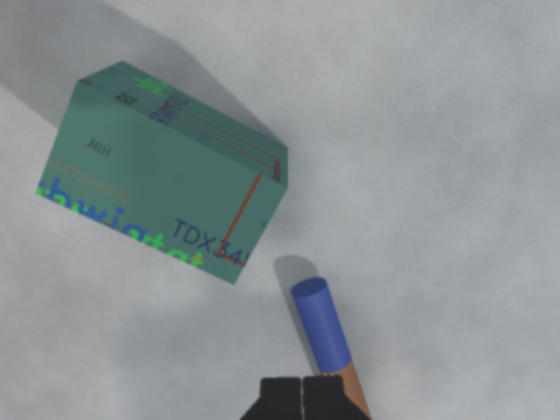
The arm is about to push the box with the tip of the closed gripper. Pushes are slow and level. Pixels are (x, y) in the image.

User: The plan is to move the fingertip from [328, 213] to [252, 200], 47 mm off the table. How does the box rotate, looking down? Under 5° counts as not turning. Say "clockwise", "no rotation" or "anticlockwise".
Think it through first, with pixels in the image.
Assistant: In the image, it goes mostly left.
The center of mass is at [175, 167]. Projected to the push's height, it's at [164, 185].
The push's line passes through the center of mass.
Pushing left, through the center of mass, slides it with almost no turn.
Answer: no rotation
